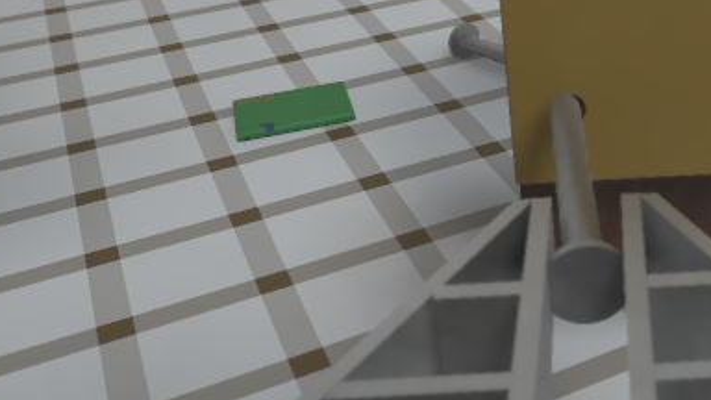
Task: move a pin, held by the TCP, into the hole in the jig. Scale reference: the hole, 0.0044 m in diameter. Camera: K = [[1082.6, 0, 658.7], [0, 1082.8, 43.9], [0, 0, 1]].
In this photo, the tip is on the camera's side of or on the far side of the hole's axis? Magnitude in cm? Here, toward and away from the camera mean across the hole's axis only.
camera's side, 0.34 cm
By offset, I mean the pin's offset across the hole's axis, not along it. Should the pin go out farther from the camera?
Yes
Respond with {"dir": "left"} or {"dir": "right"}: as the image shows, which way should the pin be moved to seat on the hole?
{"dir": "right"}
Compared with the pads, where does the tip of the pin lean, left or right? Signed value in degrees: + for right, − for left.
-5
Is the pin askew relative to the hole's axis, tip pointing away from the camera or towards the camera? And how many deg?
away, 1°
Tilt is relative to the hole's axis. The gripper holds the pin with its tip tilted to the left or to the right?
The tip is tilted to the left.
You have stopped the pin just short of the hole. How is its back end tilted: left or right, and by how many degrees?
Right, 5°
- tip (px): [561, 89]
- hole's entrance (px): [569, 109]
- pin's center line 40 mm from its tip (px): [585, 268]
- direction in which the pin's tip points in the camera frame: [-0.14, -0.38, 0.92]
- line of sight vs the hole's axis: 26°
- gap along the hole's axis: 0.13 cm
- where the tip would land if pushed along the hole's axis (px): [562, 85]
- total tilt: 5°
